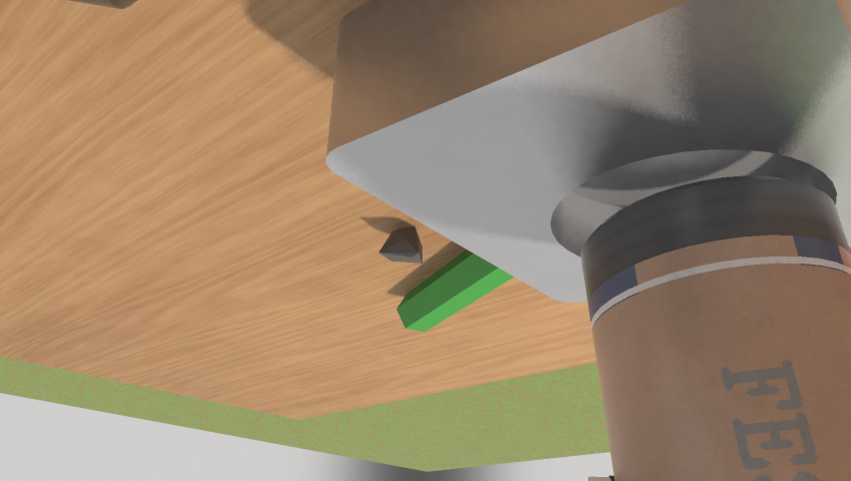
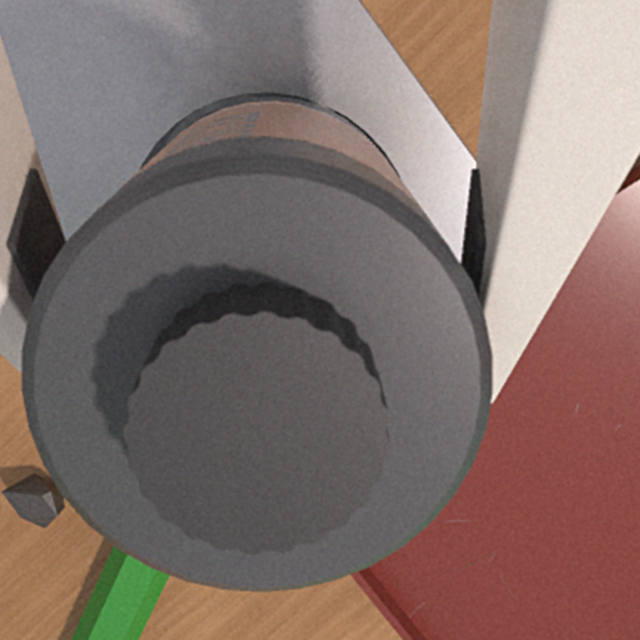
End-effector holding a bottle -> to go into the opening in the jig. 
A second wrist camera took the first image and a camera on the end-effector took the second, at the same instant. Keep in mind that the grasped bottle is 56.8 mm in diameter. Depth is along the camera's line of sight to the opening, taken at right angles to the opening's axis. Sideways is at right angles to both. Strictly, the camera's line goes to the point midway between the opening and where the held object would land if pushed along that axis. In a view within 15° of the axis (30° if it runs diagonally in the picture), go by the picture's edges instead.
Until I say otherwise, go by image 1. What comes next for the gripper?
Tilt the bottle's tail end 5.2° left, pivoting on its leading end. Shift the bottle 3.0 mm left and 3.1 mm to the far side. Then push it straight in.
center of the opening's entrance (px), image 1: [686, 219]
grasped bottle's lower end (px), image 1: [702, 234]
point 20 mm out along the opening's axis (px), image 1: [695, 297]
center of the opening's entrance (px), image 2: [270, 241]
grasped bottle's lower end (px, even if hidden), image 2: [275, 230]
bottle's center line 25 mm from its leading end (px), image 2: [273, 256]
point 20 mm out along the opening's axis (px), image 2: [260, 265]
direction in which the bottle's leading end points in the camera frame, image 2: [-0.08, -0.33, 0.94]
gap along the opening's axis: 5.7 mm
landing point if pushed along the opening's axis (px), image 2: [278, 224]
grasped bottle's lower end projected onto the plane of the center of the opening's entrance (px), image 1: [699, 212]
